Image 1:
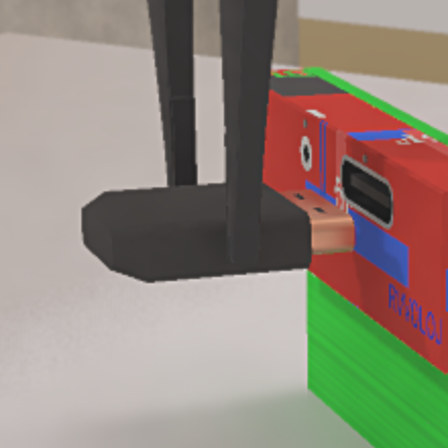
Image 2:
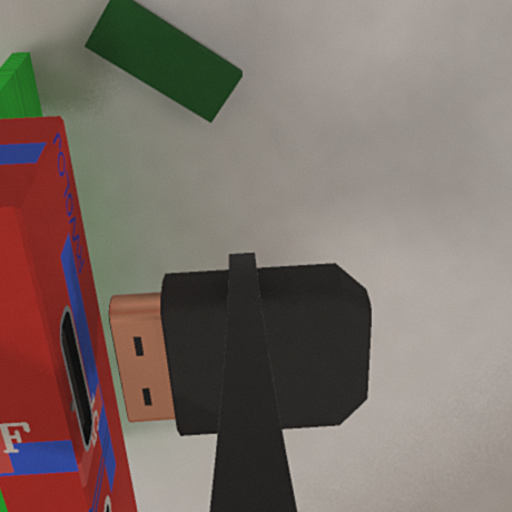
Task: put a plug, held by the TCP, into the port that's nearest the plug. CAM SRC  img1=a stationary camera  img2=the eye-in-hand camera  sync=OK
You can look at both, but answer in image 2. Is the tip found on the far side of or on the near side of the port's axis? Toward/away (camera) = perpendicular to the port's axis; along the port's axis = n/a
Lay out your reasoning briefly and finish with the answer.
Image 2: tip at [121, 361], port at [77, 380]
Image 1: tip at [331, 219], port at [366, 191]
Let g be the gap along the axis, d the offset away from image 2's camera, and s the offset downward in image 2
s ≈ -3.4 mm
In image 2 it looks 8.7 mm out along the axis: 0.97 g + 0.23 d = 8.7
In image 1 it looks 5.4 mm across the axis (down is positive): 0.58 d - 0.81 s = 5.4
Solving: g = 7.9 mm, d = 4.6 mm
=> Far side
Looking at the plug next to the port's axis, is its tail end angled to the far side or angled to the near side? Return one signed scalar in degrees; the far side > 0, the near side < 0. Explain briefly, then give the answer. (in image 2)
Tip at [121, 361]
50 mm back along its center line: [362, 345]
If it were straight, that would be at [362, 346]
The difference has a component of 0.2 px to the near side
At about 0.76 px/mm, that's 0.2 / 0.76 = 0.3 mm
Its tail end leans asin(0.3 / 50) = 0° that way
=> 0
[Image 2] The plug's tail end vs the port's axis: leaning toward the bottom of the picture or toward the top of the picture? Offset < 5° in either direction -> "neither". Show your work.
Tip at [121, 361]
50 mm back along its center line: [362, 345]
If it were straight, that would be at [362, 346]
The difference has a component of 1.2 px toward the top of the picture
At about 4.88 px/mm, that's 1.2 / 4.88 = 0.2 mm
Its tail end leans asin(0.2 / 50) = 0° that way
=> neither
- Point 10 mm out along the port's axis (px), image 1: [321, 194]
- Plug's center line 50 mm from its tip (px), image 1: [99, 238]
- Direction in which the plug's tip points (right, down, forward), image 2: [-1.00, 0.06, -0.02]
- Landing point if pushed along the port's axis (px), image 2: [82, 363]
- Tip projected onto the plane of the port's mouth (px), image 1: [366, 216]
